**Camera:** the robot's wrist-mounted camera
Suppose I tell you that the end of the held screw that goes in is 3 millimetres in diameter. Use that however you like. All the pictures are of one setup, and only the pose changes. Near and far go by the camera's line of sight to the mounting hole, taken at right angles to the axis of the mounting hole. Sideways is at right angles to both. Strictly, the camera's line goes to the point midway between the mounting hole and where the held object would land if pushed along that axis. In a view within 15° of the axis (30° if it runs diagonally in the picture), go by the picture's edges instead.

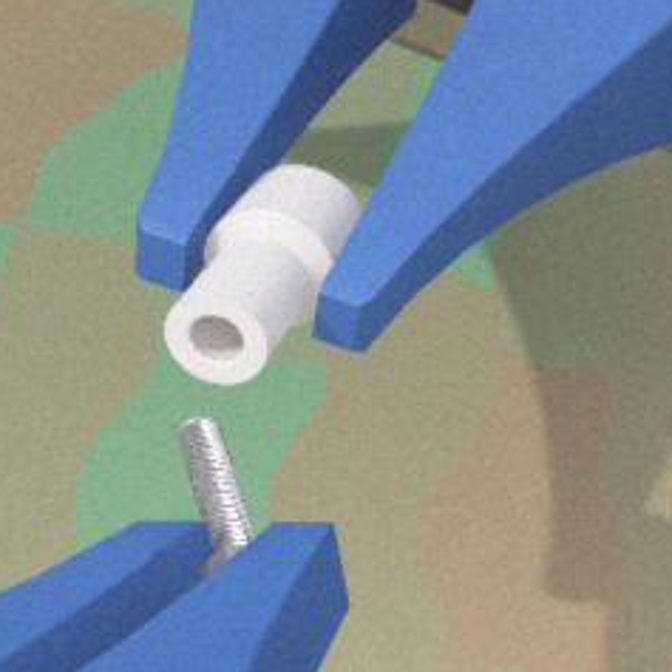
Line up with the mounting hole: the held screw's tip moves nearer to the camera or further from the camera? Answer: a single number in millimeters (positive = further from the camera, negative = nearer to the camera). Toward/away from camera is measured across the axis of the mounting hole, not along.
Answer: -3
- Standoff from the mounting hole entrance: 8 mm

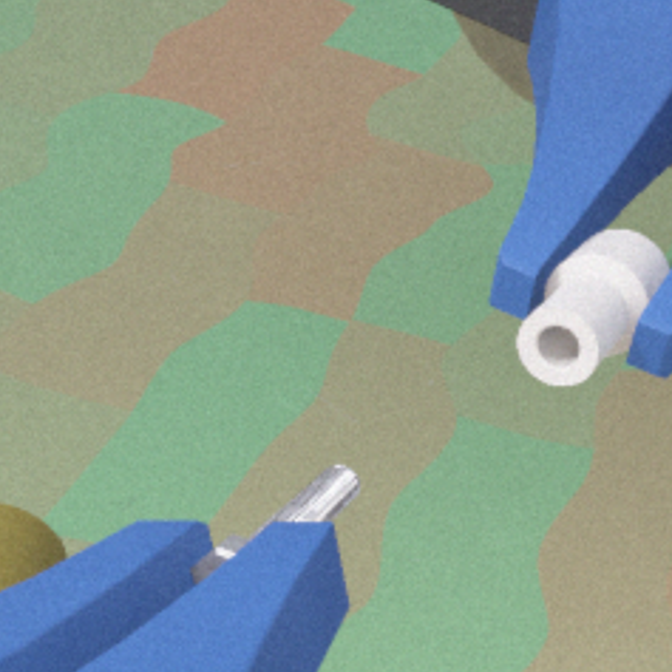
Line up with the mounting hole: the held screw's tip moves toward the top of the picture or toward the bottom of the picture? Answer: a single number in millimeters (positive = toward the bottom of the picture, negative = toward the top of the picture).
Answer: -3
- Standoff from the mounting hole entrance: 26 mm

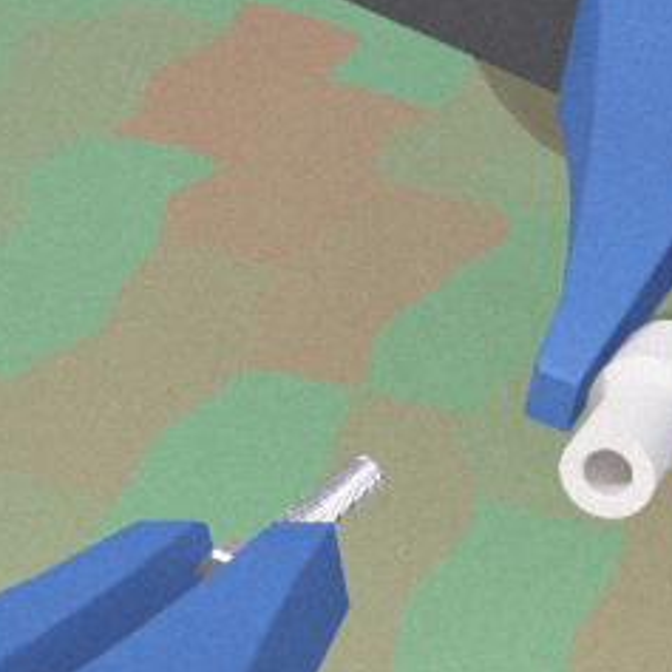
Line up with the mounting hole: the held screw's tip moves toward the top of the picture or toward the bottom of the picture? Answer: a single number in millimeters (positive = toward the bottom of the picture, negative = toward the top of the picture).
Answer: 1
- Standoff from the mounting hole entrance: 2 mm

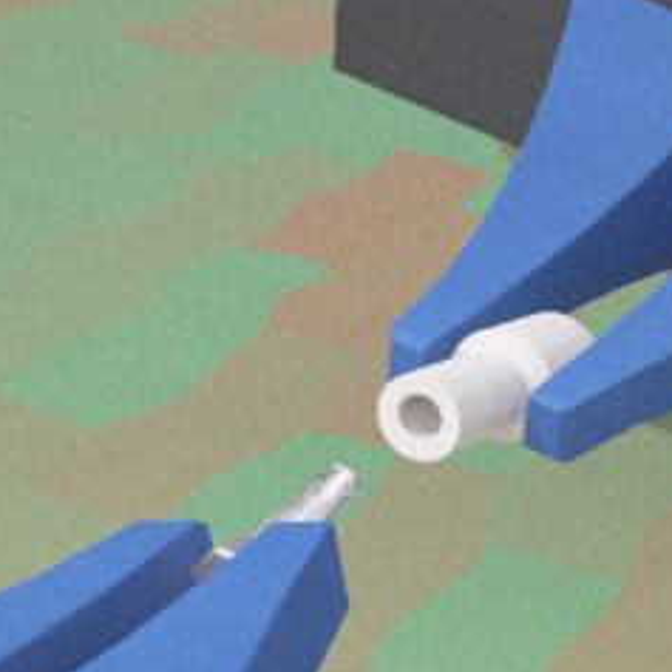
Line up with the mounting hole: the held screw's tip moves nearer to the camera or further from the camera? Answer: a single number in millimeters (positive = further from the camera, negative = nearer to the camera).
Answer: -1
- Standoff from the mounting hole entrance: 12 mm
